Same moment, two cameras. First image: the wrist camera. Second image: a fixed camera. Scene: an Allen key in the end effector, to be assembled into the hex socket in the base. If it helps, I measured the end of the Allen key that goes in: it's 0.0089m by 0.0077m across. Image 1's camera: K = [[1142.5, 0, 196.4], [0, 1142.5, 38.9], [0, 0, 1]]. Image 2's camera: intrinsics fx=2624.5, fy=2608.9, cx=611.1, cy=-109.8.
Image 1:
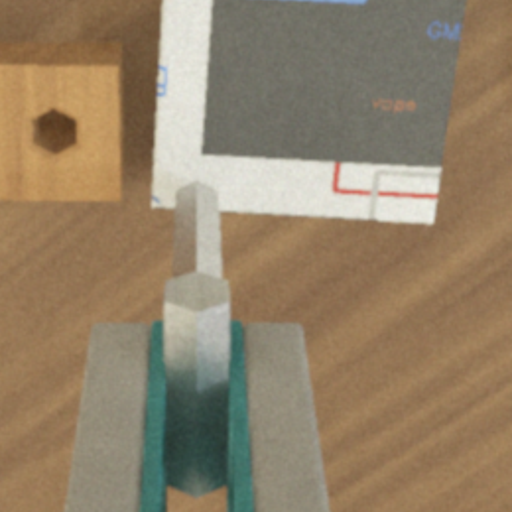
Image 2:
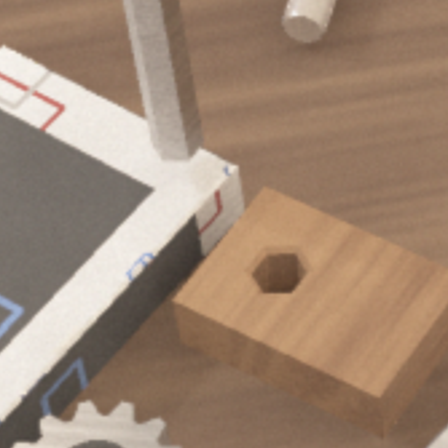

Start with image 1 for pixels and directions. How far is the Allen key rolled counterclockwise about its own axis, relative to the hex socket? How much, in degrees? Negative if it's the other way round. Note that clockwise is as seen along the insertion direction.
0
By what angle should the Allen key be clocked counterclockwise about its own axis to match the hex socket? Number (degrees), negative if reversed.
0
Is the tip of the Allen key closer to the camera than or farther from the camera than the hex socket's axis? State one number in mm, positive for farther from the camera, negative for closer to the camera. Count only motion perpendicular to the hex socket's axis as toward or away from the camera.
6.3
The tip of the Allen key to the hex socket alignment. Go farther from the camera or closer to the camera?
Closer
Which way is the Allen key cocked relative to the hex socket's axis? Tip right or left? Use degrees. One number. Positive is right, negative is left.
0
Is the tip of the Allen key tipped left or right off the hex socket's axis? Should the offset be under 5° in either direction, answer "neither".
neither
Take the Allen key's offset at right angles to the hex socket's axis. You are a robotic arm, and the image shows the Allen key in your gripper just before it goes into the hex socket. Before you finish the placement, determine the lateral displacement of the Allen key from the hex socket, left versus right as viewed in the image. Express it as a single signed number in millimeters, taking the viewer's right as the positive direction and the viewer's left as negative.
+27.0 mm
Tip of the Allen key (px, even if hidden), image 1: (196, 200)
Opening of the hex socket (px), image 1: (53, 133)
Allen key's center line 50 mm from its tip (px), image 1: (196, 374)
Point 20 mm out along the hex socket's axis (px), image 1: (39, 185)
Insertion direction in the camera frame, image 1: [0.00, -0.35, 0.94]
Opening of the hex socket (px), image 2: (278, 270)
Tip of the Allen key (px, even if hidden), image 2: (178, 145)
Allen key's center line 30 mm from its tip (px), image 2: (156, 27)
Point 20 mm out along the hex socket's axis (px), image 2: (267, 194)
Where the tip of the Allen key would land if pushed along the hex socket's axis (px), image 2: (183, 171)
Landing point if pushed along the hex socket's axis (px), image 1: (196, 182)
